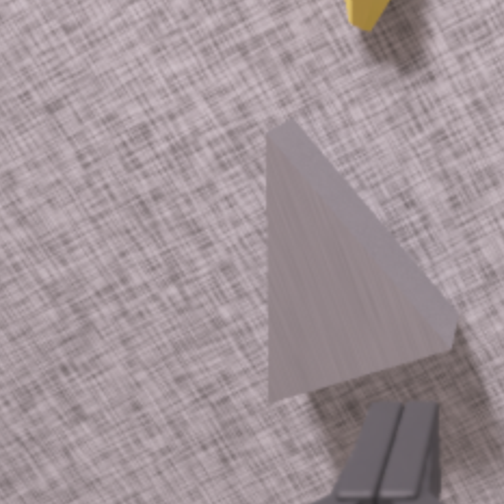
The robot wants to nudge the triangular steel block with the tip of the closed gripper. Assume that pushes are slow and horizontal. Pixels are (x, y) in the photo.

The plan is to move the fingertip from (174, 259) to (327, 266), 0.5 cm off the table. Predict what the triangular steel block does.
It slides along with almost no turn.

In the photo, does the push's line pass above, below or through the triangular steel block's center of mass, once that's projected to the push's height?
Through it

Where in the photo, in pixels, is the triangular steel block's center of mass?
(339, 282)

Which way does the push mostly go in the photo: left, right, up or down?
right
